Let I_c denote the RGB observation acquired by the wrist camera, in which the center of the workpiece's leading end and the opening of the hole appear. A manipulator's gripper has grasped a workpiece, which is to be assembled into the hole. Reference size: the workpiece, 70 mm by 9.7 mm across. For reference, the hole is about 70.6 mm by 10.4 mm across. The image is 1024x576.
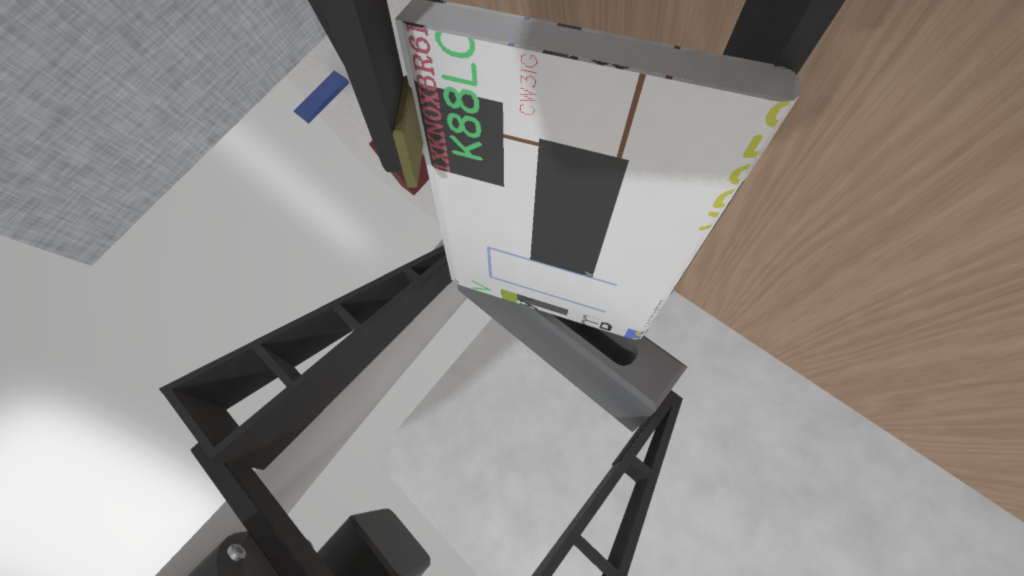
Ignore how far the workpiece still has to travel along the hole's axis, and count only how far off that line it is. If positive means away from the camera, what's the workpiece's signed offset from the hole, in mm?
-2.4 mm
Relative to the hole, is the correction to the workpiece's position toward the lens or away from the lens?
Away from the lens
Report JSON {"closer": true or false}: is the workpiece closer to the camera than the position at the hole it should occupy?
{"closer": true}
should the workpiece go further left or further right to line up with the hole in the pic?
further right
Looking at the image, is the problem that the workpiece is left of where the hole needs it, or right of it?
It's left of it.
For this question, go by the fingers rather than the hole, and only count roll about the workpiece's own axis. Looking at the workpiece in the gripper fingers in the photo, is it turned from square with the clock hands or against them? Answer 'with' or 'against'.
with
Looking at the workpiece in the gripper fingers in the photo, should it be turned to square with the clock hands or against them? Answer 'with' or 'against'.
against
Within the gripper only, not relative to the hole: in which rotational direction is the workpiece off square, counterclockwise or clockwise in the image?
Clockwise
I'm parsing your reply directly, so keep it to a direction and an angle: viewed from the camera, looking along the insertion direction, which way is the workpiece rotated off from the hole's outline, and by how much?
counterclockwise 22°
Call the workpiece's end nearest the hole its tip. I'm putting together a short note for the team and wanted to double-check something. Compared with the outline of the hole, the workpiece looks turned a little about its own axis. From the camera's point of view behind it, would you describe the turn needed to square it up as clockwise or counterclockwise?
Clockwise
